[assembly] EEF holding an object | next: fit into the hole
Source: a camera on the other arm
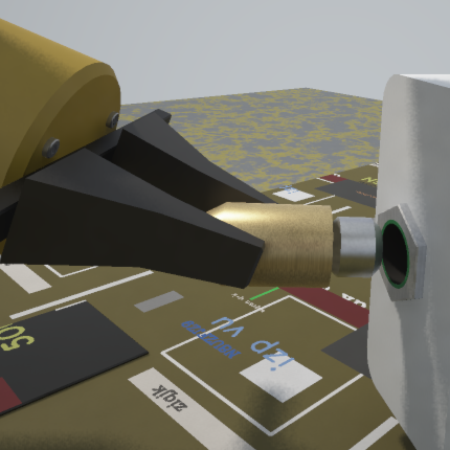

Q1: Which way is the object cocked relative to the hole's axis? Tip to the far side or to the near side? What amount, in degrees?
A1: 12 deg to the near side

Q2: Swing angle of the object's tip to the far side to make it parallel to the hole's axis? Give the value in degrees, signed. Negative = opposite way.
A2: 12

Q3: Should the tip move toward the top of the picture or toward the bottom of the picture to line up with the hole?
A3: Down

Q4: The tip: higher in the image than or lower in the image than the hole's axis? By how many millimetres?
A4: 2.1 mm higher

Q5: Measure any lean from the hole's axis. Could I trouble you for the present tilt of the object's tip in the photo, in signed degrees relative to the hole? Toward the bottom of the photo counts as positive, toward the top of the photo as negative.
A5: +7°

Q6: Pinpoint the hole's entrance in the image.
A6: (394, 253)

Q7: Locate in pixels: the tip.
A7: (378, 247)

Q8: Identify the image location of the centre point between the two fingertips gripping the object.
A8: (266, 244)

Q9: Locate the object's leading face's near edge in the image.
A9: (382, 246)

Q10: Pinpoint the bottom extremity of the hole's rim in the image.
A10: (397, 284)

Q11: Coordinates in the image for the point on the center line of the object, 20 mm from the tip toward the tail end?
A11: (306, 245)

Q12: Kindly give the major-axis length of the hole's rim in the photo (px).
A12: 62

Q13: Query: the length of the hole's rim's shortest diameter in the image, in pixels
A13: 25

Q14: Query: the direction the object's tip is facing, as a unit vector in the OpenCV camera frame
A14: [0.99, 0.05, 0.11]

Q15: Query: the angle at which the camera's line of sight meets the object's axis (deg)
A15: 79

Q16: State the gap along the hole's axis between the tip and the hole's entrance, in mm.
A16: 4.9

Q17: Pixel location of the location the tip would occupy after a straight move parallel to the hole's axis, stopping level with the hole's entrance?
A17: (394, 246)

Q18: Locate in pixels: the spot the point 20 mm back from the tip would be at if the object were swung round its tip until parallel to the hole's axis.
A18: (309, 254)

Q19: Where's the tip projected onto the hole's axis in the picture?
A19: (378, 255)

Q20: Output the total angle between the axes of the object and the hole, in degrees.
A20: 14

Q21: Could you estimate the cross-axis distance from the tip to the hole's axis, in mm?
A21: 2.3
